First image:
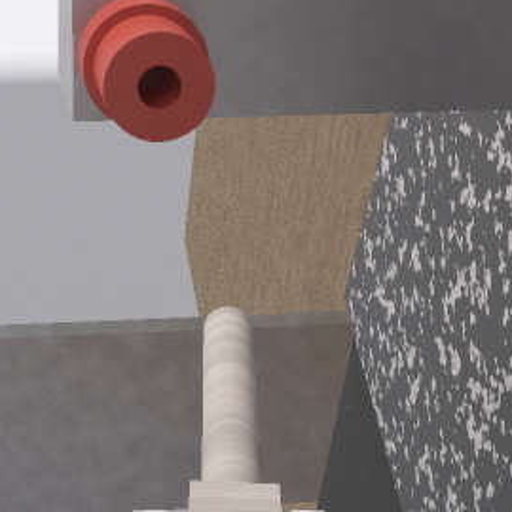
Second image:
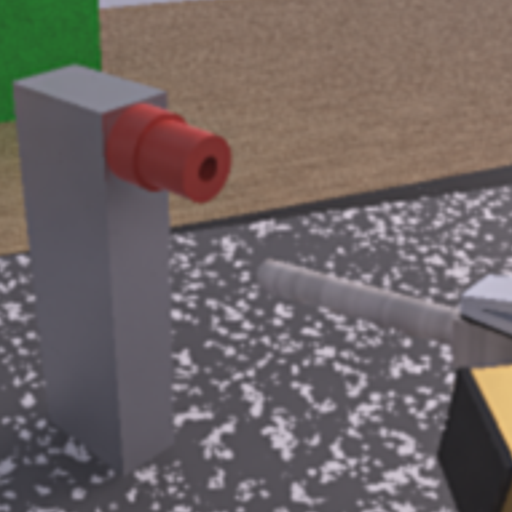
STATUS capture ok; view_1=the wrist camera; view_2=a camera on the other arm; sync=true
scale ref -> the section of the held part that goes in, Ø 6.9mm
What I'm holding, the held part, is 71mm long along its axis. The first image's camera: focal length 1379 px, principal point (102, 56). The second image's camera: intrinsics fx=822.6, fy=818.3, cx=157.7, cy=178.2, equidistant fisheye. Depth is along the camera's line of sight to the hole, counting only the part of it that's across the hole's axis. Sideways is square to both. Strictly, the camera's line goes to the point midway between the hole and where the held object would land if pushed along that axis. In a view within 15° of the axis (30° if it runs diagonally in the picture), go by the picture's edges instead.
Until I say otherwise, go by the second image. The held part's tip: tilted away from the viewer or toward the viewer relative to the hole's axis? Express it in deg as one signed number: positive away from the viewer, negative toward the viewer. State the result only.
8
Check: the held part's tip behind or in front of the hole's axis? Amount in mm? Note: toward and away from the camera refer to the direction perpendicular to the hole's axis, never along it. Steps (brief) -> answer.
The second image: tip at (266, 275), hole at (208, 169)
The first image: tip at (227, 327), hole at (159, 87)
Let g be the gap along the axis, d the offset away from the second image's camera, and s the offset downward in the second image
s ≈ 18.2 mm
In the second image it looks 20.0 mm out along the axis: 0.78 g + 0.62 d - 0.03 s = 20.0
In the first image it looks -10.3 mm across the axis (right is positive): 0.91 d + 0.41 s = -10.3
Solving: g = 41.9 mm, d = -19.5 mm
Answer: In front, 19.5 mm
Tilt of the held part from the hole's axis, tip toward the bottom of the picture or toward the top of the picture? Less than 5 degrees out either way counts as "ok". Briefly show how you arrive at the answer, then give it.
Tip at (266, 275)
50 mm back along its center line: (468, 331)
If it were straight, that would be at (469, 365)
The difference has a component of 32.1 px toward the top of the picture
At about 5.41 px/mm, that's 32.1 / 5.41 = 5.9 mm
Its tail end leans asin(5.9 / 50) = 7° that way, so its tip points toward the bottom of the picture
Answer: Down
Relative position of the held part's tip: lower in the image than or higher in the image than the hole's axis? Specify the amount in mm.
Lower, 18.2 mm
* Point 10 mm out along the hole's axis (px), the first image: (168, 100)
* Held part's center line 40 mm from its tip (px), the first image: (232, 475)
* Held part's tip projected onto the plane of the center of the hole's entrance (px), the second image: (136, 215)
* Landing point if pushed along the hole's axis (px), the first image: (182, 234)
